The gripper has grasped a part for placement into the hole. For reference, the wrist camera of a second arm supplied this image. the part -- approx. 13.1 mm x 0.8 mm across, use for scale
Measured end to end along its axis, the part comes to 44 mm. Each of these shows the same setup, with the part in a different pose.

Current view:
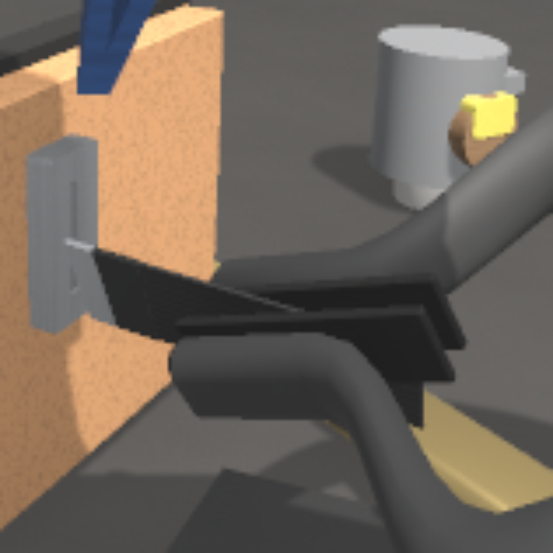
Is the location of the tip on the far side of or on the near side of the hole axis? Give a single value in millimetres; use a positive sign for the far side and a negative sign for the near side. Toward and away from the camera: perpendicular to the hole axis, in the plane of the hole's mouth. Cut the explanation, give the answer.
-0.3
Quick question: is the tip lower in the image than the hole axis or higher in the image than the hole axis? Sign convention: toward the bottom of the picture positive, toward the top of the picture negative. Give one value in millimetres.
4.8
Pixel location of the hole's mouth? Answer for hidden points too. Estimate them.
[76, 237]
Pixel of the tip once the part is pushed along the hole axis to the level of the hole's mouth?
[65, 275]
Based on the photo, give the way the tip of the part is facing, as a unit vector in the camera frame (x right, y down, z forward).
[-0.75, -0.25, 0.61]
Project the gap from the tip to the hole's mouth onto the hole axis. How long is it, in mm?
2.0 mm

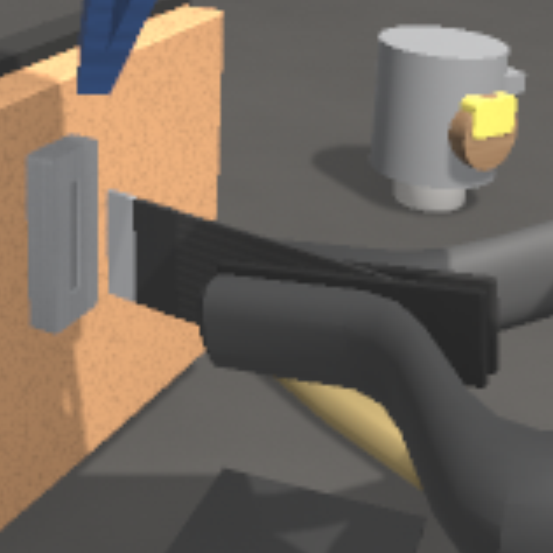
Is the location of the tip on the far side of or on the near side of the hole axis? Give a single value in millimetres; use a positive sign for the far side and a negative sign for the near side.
-2.2
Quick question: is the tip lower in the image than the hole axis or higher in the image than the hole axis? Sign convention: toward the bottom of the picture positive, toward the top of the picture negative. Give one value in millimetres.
-0.4
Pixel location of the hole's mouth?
[76, 237]
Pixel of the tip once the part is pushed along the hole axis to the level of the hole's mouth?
[68, 231]
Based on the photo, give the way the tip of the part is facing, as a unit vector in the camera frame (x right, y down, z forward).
[-0.70, -0.28, 0.66]
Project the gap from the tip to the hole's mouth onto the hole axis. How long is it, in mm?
5.7 mm

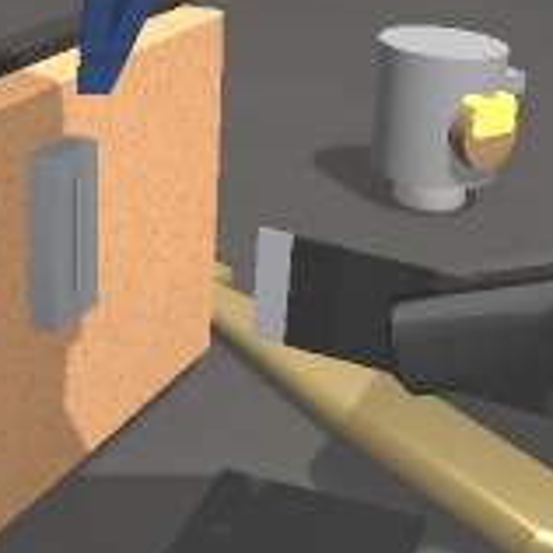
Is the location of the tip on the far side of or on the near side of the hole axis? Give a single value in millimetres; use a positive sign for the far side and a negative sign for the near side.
0.0
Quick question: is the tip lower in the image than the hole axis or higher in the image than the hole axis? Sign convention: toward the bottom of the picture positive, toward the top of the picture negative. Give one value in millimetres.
0.0
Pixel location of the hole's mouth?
[76, 237]
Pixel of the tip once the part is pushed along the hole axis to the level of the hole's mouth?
[76, 237]
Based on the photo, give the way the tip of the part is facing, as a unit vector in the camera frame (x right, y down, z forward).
[-0.80, -0.23, 0.55]
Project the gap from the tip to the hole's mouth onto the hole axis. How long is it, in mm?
23.9 mm

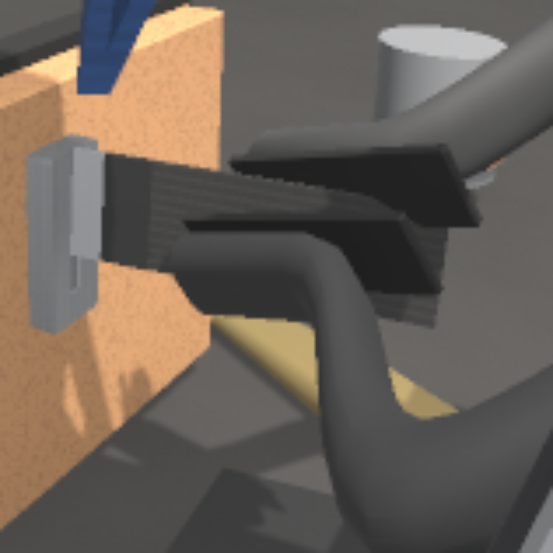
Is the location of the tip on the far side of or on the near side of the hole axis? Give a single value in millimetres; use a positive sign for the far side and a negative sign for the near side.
-3.1
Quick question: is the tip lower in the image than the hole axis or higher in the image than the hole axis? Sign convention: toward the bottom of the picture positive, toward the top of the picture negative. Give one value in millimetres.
-4.0
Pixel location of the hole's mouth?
[76, 237]
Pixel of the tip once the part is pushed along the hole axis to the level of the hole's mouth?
[71, 201]
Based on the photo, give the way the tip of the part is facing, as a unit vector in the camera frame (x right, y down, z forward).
[-0.85, -0.19, 0.49]
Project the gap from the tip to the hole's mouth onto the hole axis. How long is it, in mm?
0.3 mm

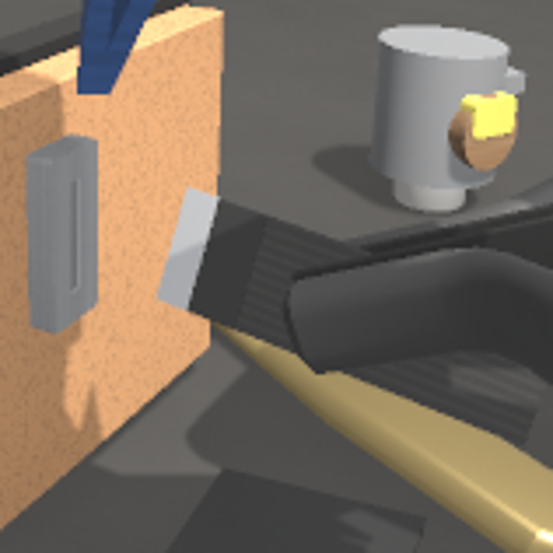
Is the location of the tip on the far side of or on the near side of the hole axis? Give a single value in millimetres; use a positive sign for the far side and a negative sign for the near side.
-3.8
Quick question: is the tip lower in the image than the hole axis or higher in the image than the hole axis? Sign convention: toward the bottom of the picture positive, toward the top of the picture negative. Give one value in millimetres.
-2.0
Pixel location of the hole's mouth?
[76, 237]
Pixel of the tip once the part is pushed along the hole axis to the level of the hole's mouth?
[64, 217]
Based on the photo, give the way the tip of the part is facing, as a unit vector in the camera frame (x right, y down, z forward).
[-0.79, -0.33, 0.51]
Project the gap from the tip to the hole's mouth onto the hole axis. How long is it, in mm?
14.4 mm

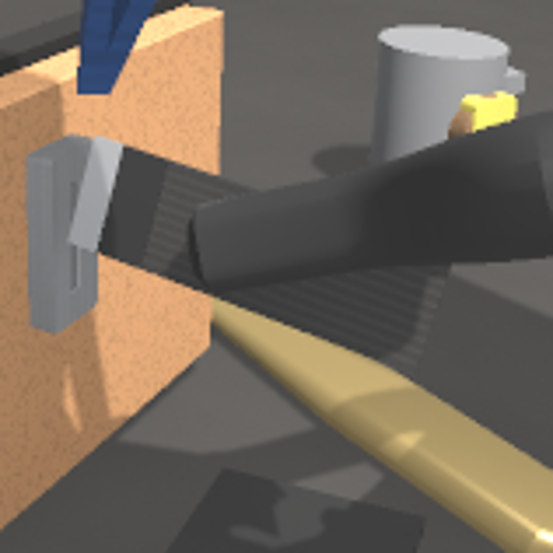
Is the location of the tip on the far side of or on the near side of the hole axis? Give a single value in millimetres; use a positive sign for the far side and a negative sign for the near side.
-2.7
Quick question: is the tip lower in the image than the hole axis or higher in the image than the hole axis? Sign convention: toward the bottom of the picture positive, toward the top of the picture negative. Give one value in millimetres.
-5.8
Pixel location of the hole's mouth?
[76, 237]
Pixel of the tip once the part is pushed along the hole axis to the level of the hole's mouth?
[76, 187]
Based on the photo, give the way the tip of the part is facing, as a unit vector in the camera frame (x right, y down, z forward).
[-0.80, -0.33, 0.50]
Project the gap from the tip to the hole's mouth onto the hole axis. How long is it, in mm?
0.9 mm

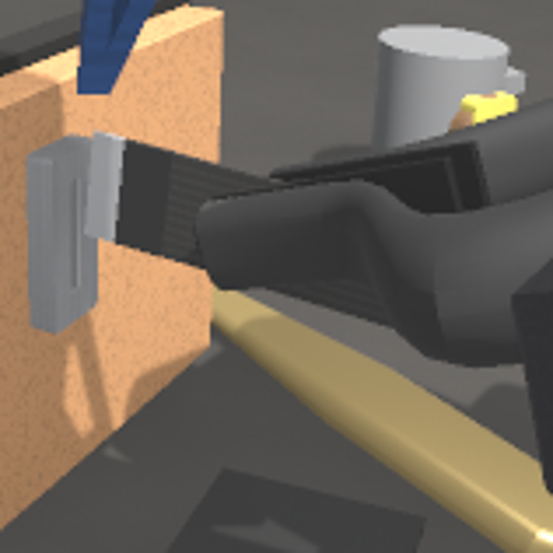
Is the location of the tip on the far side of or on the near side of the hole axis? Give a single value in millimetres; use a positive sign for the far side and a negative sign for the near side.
-3.3
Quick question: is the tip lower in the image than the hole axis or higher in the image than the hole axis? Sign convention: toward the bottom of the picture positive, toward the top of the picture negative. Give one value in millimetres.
-6.6
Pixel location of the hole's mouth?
[76, 237]
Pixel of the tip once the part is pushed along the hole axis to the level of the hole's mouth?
[75, 179]
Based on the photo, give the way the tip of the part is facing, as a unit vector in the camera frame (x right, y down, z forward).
[-0.85, -0.28, 0.44]
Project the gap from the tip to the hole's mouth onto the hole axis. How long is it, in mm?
2.0 mm

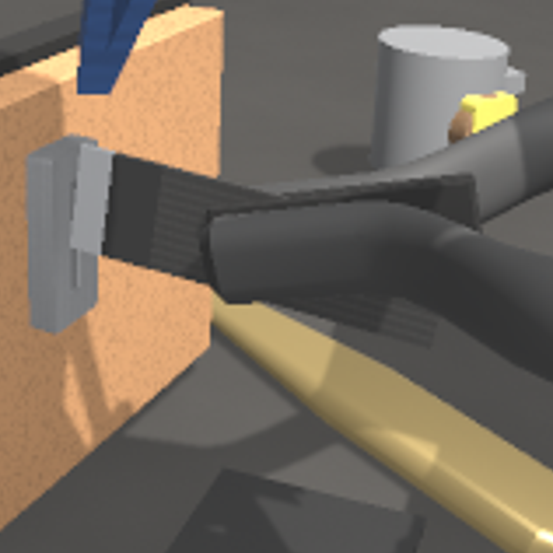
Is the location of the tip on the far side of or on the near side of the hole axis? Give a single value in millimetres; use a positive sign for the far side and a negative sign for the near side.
-4.0
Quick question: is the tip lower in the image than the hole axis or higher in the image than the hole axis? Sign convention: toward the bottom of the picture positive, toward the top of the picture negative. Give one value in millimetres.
-4.7
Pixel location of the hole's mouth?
[76, 237]
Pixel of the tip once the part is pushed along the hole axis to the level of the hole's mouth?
[69, 194]
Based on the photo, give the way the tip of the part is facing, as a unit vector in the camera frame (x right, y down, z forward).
[-0.89, -0.27, 0.37]
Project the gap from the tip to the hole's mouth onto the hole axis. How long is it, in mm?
1.0 mm
